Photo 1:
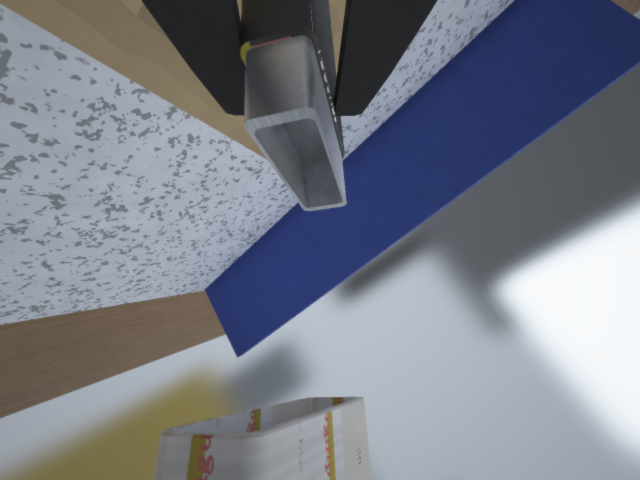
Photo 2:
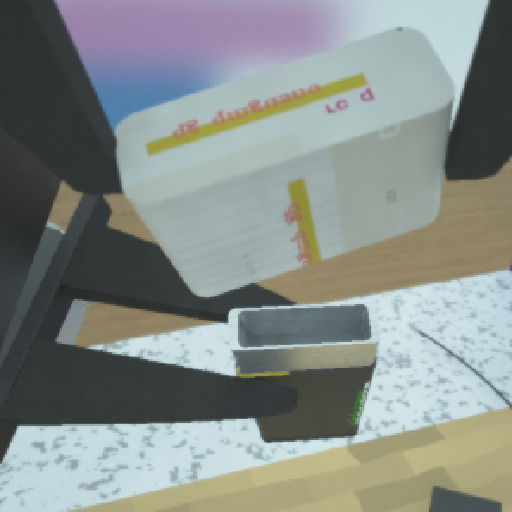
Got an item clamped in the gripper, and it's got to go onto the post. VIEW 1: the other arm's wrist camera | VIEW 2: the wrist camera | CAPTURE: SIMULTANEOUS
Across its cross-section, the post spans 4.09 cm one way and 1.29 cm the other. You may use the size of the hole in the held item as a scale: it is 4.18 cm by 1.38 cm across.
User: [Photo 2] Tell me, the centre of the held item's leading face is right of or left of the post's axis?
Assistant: right
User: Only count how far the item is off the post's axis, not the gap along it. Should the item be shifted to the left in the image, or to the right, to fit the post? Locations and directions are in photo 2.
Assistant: It should be shifted to the left.
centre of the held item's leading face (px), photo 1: (290, 409)
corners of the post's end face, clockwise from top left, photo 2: (228, 308), (375, 301), (381, 342), (229, 351)
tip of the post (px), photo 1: (308, 175)
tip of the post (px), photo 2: (304, 325)
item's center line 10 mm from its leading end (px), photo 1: (290, 476)
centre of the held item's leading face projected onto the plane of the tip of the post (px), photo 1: (283, 181)
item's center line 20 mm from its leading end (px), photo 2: (282, 124)
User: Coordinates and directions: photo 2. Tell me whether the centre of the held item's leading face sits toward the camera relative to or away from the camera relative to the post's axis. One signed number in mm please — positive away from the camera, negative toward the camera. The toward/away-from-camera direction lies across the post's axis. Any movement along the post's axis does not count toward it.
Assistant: -6.4
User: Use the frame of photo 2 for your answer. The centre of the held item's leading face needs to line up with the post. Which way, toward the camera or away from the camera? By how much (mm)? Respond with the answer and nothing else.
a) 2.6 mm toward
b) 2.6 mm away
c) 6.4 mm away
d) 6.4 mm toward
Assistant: c
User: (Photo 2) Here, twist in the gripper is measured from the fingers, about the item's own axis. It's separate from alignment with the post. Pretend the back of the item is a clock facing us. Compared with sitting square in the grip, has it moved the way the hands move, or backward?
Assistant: It has moved backward, 13°.
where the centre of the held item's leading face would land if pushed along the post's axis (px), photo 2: (309, 346)
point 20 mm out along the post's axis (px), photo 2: (302, 283)
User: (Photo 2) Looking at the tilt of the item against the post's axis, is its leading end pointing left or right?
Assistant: right
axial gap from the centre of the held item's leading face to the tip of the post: 47.9 mm
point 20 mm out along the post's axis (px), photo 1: (313, 259)
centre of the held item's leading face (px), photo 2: (305, 224)
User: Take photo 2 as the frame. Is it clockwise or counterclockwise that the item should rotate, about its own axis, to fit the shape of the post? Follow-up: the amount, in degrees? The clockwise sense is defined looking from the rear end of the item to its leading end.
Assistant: clockwise, 13°
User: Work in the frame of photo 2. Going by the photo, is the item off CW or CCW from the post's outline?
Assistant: It's off 13° CCW.
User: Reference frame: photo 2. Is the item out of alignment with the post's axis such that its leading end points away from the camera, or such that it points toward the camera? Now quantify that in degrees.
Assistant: toward, 1°
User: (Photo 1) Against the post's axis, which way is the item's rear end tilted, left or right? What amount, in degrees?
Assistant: left, 1°
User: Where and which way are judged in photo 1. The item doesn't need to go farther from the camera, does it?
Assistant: No, it doesn't.
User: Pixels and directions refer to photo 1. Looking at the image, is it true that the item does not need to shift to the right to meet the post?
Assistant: No
